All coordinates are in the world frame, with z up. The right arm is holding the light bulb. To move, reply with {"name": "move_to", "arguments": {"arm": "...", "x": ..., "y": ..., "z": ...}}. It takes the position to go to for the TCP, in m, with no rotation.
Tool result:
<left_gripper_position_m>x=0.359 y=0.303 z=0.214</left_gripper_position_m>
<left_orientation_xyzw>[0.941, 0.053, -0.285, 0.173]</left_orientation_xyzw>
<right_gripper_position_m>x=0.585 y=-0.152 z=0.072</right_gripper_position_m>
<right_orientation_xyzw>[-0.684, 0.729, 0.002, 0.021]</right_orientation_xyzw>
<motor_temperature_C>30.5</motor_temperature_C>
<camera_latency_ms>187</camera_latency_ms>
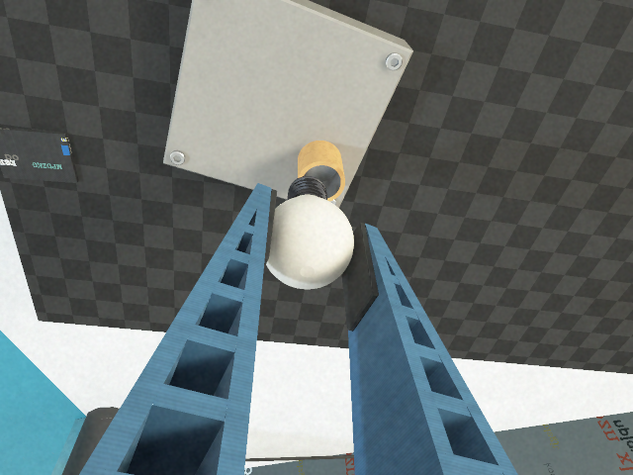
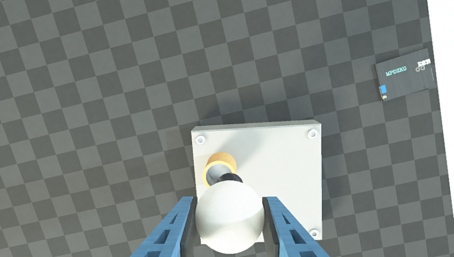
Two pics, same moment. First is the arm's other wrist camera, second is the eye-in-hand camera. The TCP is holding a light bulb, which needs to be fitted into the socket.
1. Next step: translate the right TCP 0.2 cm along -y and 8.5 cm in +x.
{"name": "move_to", "arguments": {"arm": "right", "x": 0.670, "y": -0.154, "z": 0.072}}
